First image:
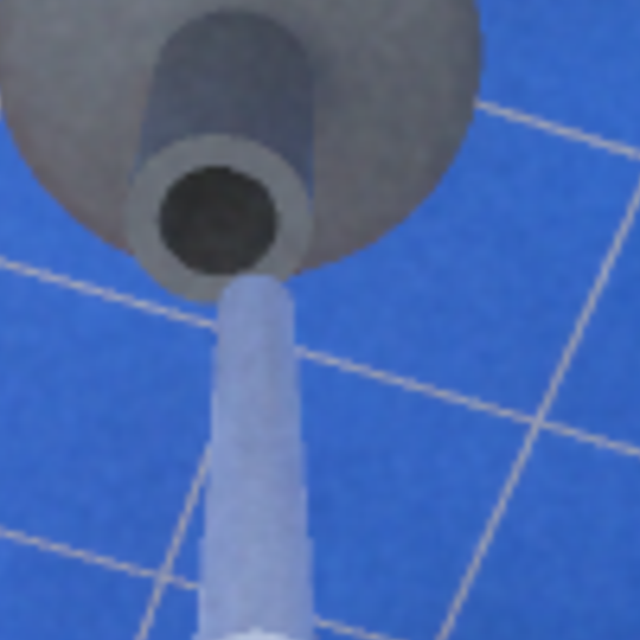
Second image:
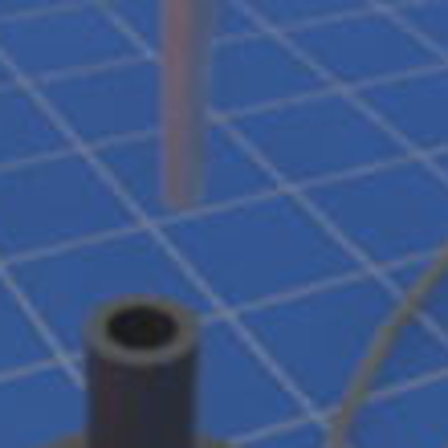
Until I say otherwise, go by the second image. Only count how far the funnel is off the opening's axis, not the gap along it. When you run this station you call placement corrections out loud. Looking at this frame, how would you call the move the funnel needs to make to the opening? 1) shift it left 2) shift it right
1
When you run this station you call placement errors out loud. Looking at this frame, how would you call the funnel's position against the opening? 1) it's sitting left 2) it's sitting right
2
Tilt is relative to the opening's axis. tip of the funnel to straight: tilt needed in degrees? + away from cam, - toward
-2°
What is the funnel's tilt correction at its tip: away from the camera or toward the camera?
The tip needs 2° toward the camera.
